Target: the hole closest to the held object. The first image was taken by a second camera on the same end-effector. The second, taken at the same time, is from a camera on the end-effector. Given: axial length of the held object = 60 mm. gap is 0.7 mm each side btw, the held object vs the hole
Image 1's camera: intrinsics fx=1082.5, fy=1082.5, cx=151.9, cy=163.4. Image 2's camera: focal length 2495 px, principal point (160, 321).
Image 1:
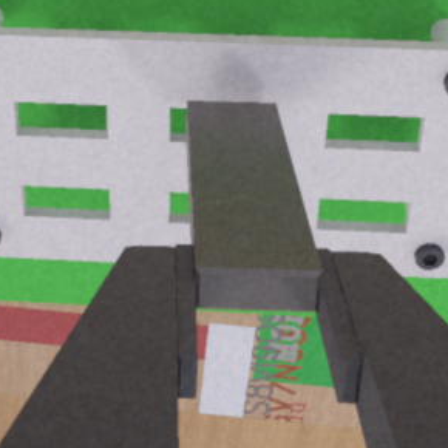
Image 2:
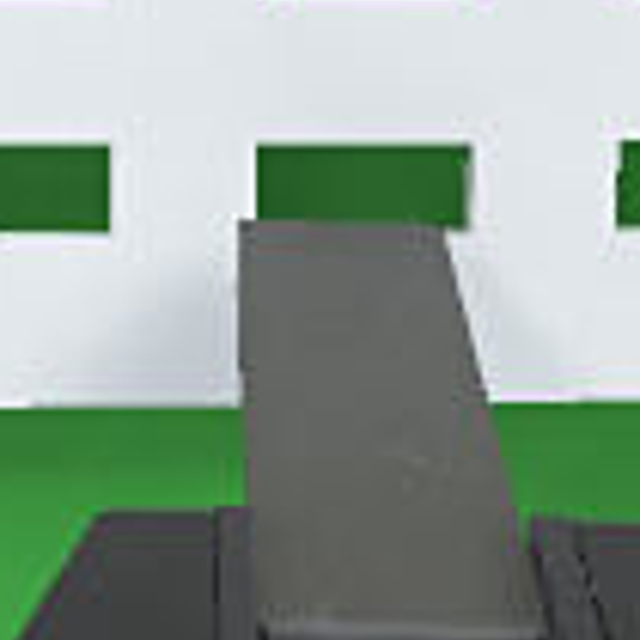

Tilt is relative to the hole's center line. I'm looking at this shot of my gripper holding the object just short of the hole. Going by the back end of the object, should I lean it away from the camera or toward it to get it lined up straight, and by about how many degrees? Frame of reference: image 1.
Away from the camera, 12°
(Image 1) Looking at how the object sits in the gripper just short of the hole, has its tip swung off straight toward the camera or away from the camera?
Its tip has swung 12° away from the camera.
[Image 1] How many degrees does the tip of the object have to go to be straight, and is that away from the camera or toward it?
12°, toward the camera
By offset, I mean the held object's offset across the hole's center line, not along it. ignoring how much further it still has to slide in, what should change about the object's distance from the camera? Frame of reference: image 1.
make it farther
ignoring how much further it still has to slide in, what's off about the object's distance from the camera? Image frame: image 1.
it's too close
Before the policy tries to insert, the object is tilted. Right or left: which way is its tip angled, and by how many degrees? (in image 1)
Left, 4 degrees
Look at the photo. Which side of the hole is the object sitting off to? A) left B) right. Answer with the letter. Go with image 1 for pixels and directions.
B
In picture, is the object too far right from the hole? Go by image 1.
Yes
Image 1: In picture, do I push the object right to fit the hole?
No
